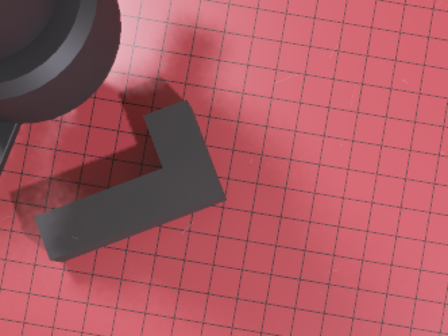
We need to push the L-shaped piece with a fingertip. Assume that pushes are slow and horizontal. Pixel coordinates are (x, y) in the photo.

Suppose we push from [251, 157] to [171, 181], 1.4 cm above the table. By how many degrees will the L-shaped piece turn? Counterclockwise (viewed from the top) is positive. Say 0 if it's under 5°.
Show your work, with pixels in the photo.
In the photo, it goes mostly left.
The center of mass is at [143, 191].
The push's line passes through the center of mass.
Pushing left, through the center of mass, slides it with almost no turn.
Answer: 0
